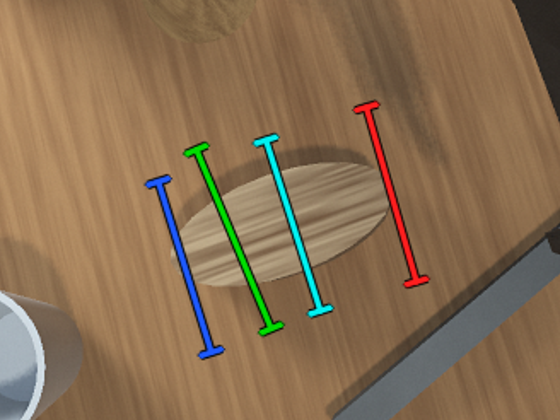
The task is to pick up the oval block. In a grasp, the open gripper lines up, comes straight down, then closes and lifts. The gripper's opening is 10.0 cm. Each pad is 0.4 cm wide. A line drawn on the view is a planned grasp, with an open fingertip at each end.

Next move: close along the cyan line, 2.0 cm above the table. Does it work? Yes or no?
Yes
